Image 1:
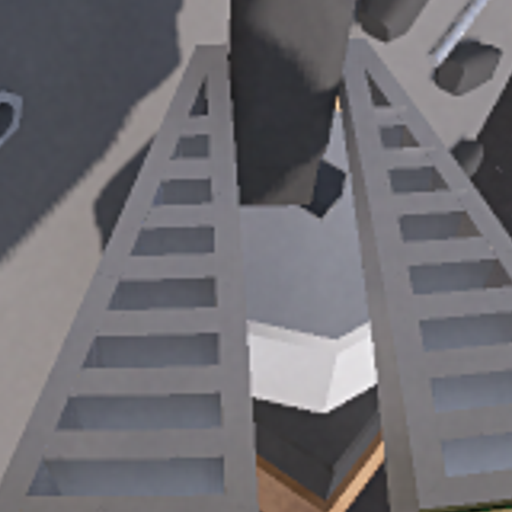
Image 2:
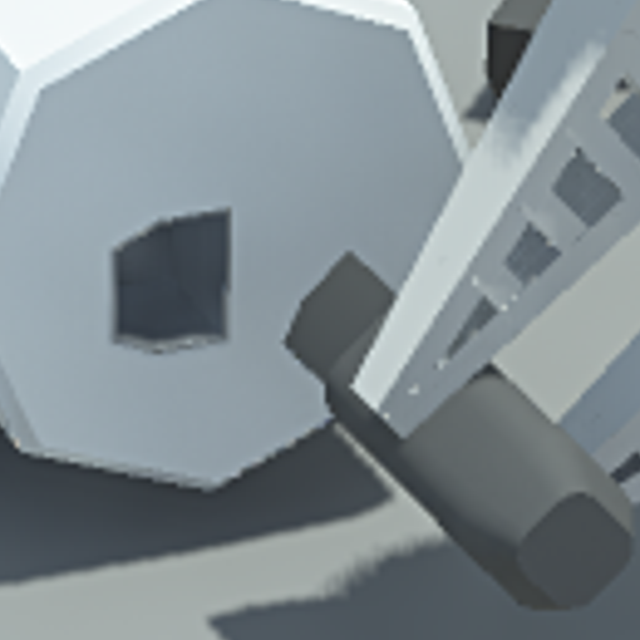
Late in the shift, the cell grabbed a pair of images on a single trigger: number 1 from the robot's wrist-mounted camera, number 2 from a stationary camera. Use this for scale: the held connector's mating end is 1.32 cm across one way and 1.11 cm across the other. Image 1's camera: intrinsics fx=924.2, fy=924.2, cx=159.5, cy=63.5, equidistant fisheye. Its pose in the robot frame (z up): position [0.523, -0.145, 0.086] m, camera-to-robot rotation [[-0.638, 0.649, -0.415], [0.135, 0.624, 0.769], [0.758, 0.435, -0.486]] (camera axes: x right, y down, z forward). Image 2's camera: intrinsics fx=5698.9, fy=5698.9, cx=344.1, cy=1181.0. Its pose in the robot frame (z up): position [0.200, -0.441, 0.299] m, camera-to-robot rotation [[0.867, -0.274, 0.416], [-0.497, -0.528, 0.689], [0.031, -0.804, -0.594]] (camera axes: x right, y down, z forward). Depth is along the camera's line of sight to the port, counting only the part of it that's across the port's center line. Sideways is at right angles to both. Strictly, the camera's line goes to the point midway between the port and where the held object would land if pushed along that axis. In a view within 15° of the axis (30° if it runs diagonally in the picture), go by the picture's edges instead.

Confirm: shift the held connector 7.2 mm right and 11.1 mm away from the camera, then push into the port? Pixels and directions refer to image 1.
Not yet. Tilt the held connector's tail end 3 deg left, pivoting on its tip. Twist it 41 deg clockwise, as seen from its tail end. Then make that move, and slide it straight in.
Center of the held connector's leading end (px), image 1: (269, 180)
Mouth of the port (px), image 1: (308, 180)
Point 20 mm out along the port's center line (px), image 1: (315, 113)
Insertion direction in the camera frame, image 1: [0.07, 0.69, 0.72]
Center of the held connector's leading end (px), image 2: (348, 329)
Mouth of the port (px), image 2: (170, 285)
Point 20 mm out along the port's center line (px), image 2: (248, 375)
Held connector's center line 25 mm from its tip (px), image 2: (454, 432)
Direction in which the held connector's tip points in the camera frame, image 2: [-0.40, -0.51, 0.76]
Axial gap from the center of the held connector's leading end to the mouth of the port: 14.4 mm
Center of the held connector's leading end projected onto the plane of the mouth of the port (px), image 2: (291, 265)
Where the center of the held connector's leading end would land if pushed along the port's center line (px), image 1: (267, 225)
